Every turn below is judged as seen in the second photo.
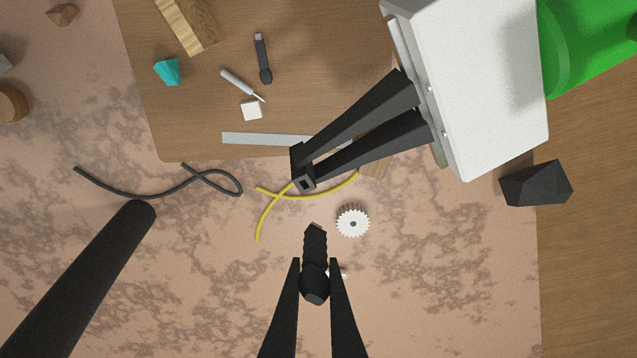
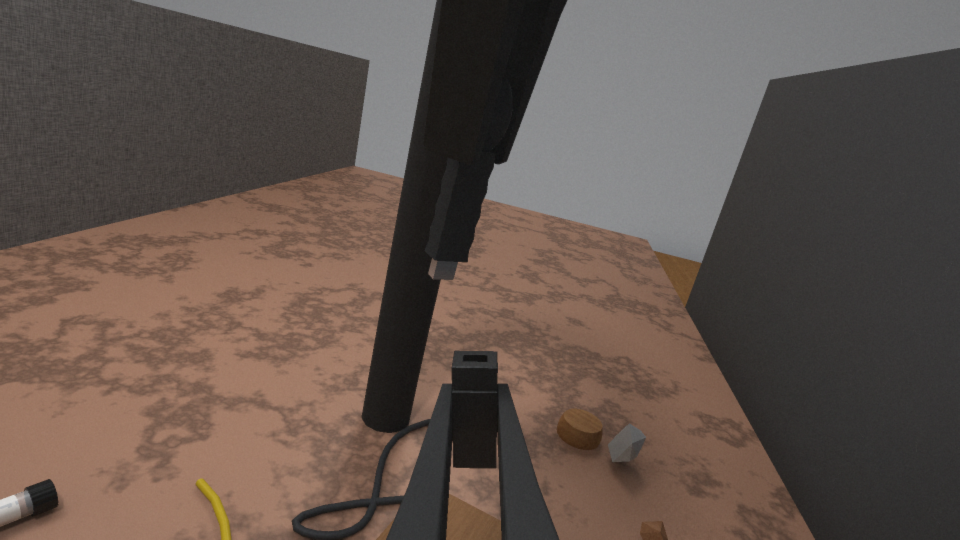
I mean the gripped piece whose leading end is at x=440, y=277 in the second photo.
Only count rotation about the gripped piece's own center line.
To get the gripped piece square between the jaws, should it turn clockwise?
no
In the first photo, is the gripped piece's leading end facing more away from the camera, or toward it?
away
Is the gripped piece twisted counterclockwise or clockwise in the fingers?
clockwise
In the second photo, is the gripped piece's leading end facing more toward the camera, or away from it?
away
